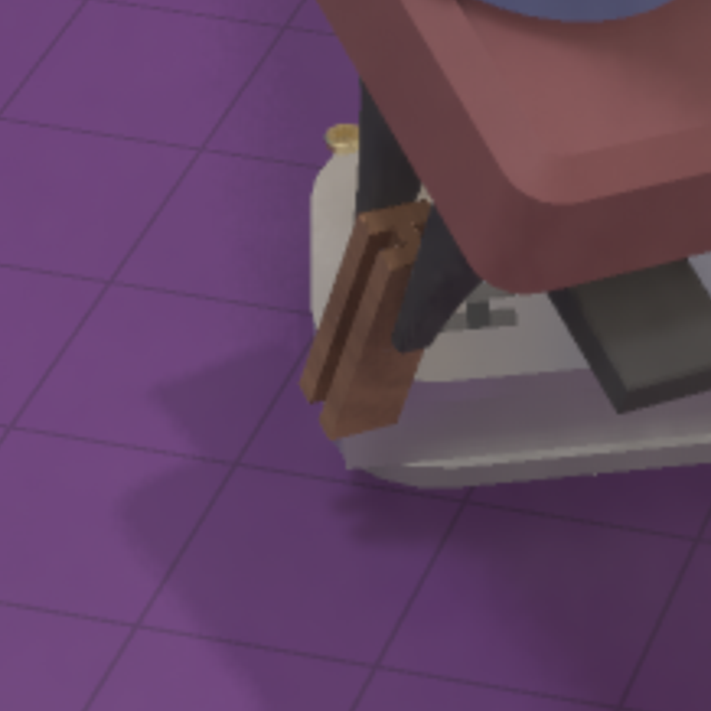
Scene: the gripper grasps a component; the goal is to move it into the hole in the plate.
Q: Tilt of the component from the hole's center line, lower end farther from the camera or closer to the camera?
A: farther

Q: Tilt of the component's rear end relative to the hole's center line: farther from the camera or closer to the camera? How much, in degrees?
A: closer, 13°

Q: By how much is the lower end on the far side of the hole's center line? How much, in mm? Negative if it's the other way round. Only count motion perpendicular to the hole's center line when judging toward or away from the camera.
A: -23.3

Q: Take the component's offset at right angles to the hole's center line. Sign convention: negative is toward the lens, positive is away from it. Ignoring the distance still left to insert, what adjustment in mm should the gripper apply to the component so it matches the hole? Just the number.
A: 23.3

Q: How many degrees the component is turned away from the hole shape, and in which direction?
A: 25° counterclockwise

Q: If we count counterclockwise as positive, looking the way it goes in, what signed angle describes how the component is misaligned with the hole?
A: 25°

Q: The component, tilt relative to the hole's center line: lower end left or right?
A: left

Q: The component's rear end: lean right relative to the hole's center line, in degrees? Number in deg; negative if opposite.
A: 17

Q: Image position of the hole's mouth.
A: (477, 305)

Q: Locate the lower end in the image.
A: (347, 405)

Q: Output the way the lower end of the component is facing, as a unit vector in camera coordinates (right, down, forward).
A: [-0.36, 0.69, 0.63]

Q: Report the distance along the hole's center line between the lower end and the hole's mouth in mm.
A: 2.6 mm

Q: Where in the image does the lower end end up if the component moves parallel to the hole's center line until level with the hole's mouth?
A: (348, 419)

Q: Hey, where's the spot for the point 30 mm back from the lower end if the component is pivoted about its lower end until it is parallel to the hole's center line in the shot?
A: (329, 244)

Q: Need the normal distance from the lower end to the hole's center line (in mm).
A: 31.0 mm
